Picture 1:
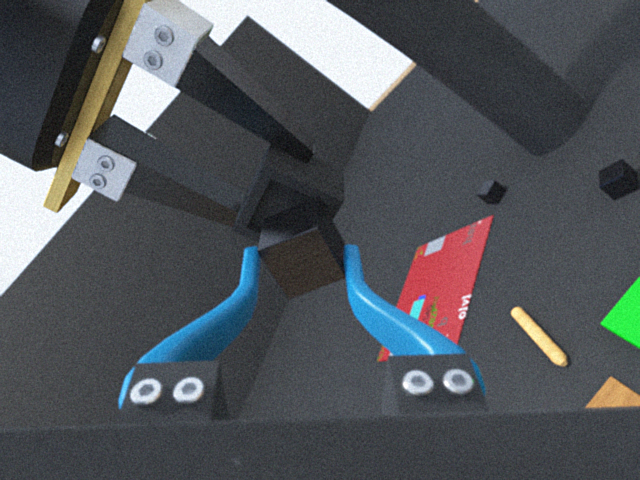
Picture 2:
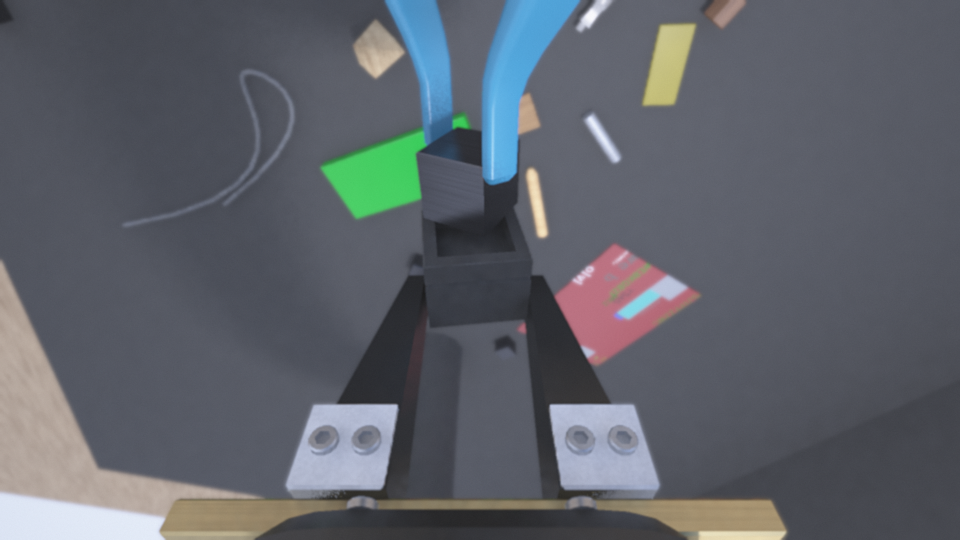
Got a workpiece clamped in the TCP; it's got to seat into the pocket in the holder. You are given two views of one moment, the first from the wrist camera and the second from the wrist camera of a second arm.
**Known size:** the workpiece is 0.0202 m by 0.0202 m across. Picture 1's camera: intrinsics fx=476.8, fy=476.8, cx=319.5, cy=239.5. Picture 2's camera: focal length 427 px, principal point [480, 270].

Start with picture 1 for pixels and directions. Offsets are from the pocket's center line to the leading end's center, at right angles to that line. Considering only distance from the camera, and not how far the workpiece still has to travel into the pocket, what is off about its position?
It is too far from the camera
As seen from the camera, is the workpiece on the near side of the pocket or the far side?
far
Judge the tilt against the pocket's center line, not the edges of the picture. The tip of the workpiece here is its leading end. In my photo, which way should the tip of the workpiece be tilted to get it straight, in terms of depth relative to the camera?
Toward the camera
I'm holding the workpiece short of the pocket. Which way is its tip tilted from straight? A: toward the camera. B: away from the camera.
B
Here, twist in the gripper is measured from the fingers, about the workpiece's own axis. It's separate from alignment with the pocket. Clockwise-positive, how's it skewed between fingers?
-26°
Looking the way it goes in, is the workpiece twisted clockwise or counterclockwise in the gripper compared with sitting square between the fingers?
It's twisted counterclockwise in the gripper.
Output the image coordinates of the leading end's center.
[305, 230]
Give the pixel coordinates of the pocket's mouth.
[286, 216]
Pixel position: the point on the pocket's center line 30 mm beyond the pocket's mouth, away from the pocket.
[277, 270]
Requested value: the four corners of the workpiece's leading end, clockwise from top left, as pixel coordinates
[264, 218], [319, 194], [345, 242], [292, 263]
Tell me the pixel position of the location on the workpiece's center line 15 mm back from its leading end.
[303, 255]
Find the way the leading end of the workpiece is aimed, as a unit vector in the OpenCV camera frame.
[0.01, -0.53, 0.85]
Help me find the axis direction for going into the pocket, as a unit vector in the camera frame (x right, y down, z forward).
[0.03, -0.55, 0.83]
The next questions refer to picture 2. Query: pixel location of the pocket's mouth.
[472, 232]
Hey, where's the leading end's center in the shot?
[471, 211]
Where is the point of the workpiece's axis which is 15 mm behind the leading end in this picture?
[469, 163]
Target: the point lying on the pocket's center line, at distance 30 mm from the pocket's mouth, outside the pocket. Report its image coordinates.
[471, 127]
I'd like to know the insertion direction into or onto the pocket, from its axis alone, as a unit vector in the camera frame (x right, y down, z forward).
[0.00, 0.77, 0.63]
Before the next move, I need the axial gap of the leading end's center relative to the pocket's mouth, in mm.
2.4
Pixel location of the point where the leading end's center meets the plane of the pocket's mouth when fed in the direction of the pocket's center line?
[471, 218]
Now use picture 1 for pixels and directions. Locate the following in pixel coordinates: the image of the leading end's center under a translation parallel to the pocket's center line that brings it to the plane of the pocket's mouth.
[305, 226]
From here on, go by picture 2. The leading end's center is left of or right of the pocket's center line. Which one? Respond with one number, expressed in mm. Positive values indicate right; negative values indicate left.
-0.2
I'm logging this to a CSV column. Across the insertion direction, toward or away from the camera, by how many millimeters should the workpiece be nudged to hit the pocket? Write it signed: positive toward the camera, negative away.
7.4
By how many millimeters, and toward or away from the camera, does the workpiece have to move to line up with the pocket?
7.4 mm toward the camera.
